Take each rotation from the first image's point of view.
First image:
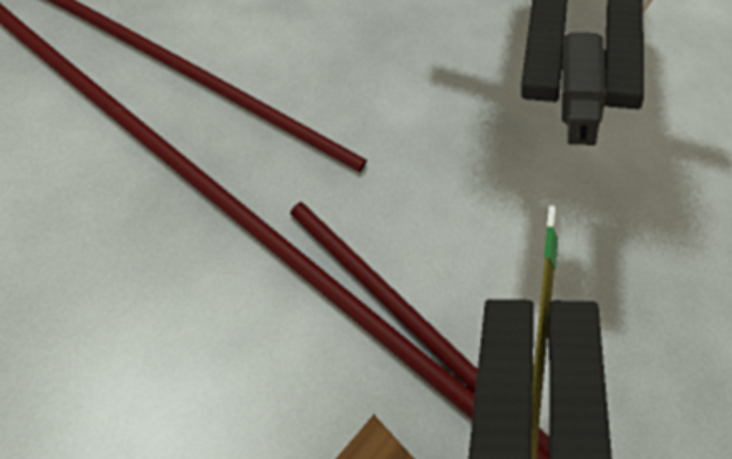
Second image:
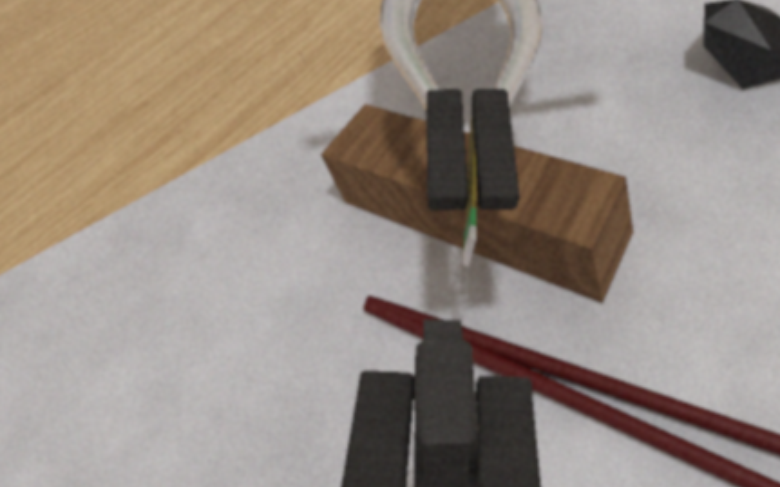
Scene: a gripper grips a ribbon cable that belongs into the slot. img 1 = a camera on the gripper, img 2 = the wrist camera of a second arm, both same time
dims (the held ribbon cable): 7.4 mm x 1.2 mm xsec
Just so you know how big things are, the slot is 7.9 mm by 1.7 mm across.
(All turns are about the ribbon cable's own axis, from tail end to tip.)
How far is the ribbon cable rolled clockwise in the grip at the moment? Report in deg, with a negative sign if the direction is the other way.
-10
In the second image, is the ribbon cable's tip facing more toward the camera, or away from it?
toward
